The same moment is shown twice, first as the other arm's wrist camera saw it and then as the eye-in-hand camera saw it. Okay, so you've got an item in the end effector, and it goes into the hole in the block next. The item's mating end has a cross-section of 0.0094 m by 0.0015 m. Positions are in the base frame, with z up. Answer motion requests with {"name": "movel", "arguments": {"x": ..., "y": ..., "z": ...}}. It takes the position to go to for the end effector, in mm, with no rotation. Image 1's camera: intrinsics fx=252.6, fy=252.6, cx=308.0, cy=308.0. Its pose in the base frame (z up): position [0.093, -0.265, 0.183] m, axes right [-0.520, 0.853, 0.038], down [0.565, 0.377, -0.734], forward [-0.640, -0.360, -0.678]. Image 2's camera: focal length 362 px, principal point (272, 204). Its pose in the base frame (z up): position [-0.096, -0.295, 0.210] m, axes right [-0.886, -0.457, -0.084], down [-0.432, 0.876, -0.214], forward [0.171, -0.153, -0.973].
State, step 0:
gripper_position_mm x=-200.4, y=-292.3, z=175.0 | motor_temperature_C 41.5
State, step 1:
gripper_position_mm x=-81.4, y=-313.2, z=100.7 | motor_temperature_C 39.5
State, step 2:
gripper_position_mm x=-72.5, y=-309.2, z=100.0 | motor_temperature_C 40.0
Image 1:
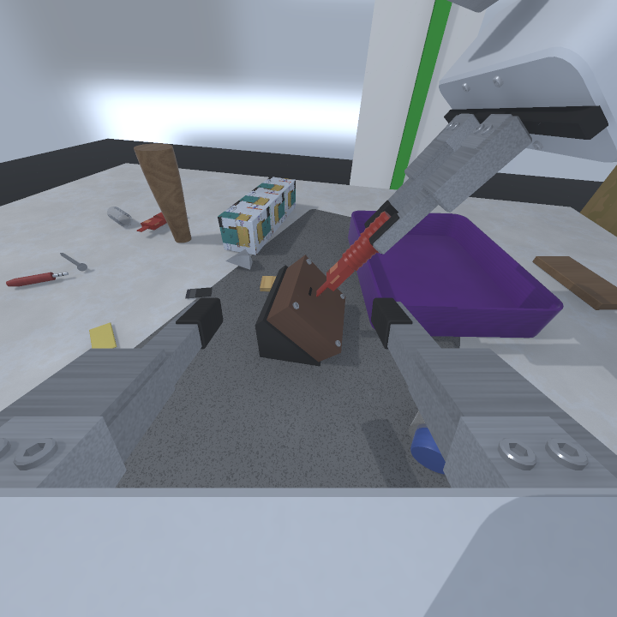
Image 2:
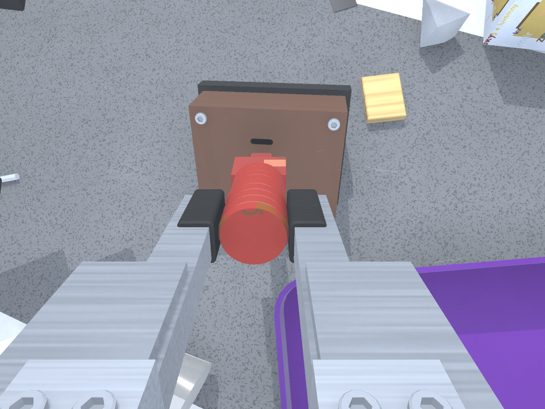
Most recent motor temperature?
40.0 C
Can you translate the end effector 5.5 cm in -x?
{"name": "movel", "arguments": {"x": -127.5, "y": -309.2, "z": 100.0}}
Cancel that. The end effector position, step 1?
x=-81.4, y=-313.2, z=100.7
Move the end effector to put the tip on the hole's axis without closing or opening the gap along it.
{"name": "movel", "arguments": {"x": -70.8, "y": -312.5, "z": 103.7}}
